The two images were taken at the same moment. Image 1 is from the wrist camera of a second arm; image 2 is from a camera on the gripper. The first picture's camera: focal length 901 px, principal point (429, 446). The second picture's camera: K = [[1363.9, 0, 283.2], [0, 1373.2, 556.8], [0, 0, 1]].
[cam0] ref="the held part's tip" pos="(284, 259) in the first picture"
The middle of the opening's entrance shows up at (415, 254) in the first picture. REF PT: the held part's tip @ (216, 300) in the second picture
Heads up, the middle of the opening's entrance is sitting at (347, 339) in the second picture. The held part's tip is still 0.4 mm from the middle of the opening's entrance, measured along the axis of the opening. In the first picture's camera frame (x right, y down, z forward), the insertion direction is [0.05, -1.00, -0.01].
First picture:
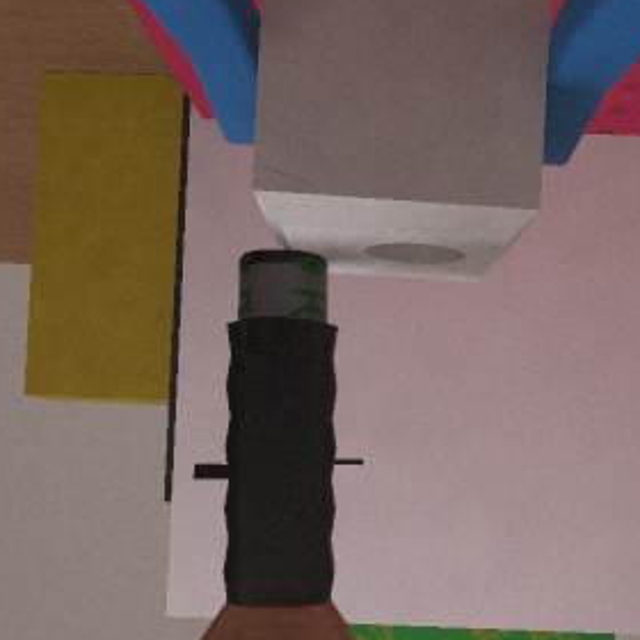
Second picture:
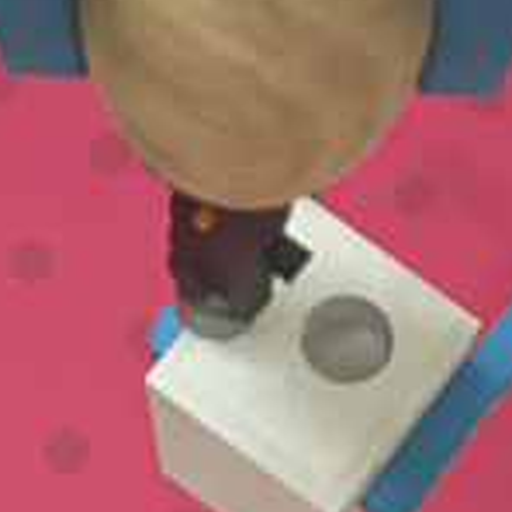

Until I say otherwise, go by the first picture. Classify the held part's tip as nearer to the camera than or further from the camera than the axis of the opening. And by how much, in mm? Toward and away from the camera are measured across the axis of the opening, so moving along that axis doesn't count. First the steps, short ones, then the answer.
The first picture: leading end at (284, 259), opening at (415, 254)
The second picture: leading end at (216, 300), opening at (347, 339)
Let g be the gap along the axis, d the offset away from the first picture's camera, and s the offset to the right in the first picture
s ≈ -12.2 mm
In the first picture it looks 1.2 mm out along the axis: 0.98 g + 0.19 d + 0.01 s = 1.2
In the second picture it looks 0.4 mm out along the axis: 0.34 g - 0.86 d - 0.39 s = 0.4
Solving: g = 0.3 mm, d = 5.2 mm
Final answer: Further, 5.2 mm
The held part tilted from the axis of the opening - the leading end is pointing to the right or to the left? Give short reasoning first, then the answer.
Leading end at (284, 259)
30 mm back along its center line: (279, 570)
If it were straight, that would be at (268, 568)
The difference has a component of 12.3 px to the right
At about 10.52 px/mm, that's 12.3 / 10.52 = 1.2 mm
Its back end leans asin(1.2 / 30) = 2° that way, so its leading end points to the left
Final answer: Left
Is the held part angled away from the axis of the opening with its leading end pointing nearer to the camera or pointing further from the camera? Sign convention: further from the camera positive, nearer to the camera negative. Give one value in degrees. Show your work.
Leading end at (284, 259)
30 mm back along its center line: (279, 570)
If it were straight, that would be at (268, 568)
The difference has a component of 2.3 px nearer to the camera
At about 1.77 px/mm, that's 2.3 / 1.77 = 1.3 mm
Its back end leans asin(1.3 / 30) = 2° that way, so its leading end points further from the camera
Final answer: 2
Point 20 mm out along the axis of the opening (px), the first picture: (403, 470)
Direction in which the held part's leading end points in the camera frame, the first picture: [0.01, -1.00, 0.03]
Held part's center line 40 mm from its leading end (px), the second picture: (245, 86)
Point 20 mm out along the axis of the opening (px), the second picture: (367, 258)
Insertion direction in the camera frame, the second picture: [-0.04, 0.18, 0.98]
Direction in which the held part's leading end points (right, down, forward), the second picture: [-0.10, 0.19, 0.98]
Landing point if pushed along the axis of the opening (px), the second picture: (216, 302)
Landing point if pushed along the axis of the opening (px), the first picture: (284, 255)
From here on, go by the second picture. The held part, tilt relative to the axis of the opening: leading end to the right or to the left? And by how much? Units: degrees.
Left, 3°
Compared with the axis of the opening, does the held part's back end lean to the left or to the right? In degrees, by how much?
Right, 3°
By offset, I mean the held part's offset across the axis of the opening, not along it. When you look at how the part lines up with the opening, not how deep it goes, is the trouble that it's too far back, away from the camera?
Yes
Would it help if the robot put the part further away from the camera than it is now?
No
